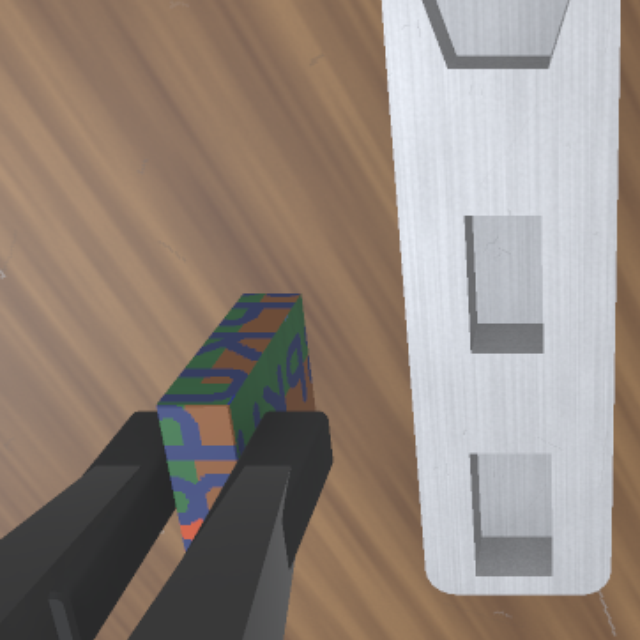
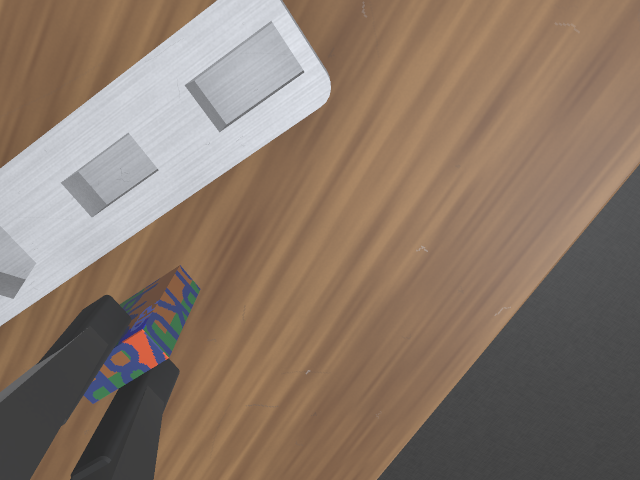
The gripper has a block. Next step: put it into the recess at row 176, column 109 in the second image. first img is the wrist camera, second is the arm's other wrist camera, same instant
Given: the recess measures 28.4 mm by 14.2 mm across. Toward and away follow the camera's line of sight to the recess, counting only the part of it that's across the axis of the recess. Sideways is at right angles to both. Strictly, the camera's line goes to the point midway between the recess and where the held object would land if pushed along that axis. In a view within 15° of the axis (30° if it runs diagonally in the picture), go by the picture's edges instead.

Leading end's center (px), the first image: (281, 358)
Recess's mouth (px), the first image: (505, 286)
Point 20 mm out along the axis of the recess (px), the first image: (496, 334)
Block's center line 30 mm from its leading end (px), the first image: (217, 466)
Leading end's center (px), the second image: (159, 297)
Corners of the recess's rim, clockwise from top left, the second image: (60, 182), (128, 132), (158, 170), (91, 217)
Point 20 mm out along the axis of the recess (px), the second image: (83, 195)
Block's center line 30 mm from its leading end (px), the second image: (122, 358)
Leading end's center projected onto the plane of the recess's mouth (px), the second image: (181, 258)
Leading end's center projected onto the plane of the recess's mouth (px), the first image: (323, 290)
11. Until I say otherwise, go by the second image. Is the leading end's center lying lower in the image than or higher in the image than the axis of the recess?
Lower
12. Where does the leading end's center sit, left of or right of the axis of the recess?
Right
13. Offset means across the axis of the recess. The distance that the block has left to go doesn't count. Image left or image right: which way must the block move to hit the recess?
Image left
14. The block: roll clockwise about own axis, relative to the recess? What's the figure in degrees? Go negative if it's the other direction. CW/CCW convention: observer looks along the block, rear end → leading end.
0
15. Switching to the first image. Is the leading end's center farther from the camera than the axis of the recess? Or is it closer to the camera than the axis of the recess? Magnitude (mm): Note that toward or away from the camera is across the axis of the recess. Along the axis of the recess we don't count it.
Farther, 14.2 mm
